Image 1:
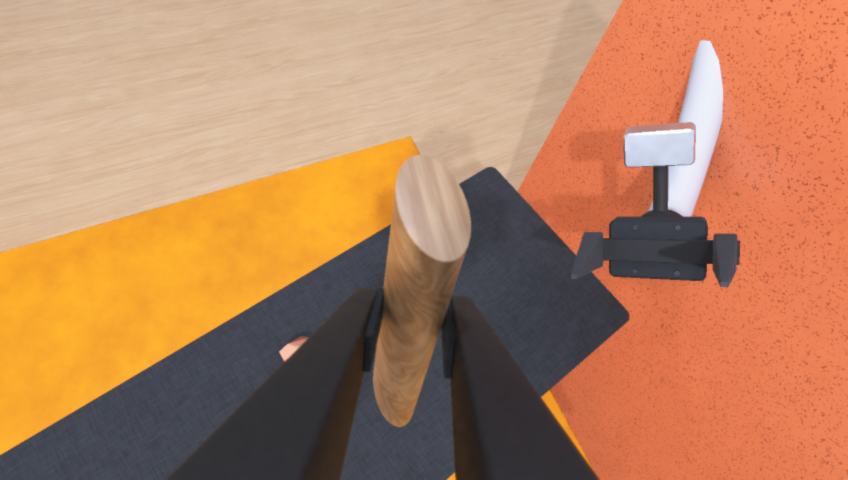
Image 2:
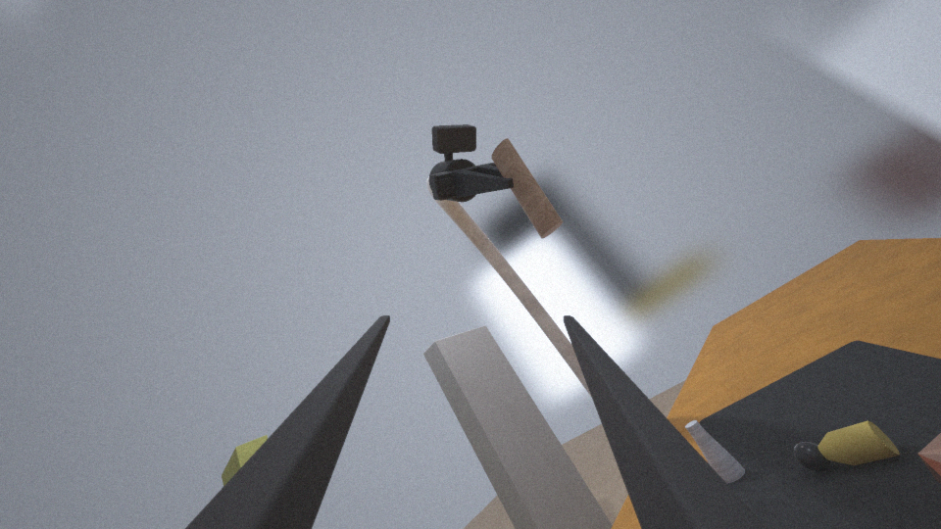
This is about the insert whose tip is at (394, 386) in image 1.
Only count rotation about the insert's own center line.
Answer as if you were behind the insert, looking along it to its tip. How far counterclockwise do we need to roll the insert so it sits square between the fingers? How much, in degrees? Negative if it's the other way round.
-15
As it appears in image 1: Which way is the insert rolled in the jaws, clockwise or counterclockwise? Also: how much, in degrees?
15° counterclockwise
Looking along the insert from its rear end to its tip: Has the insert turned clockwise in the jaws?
No
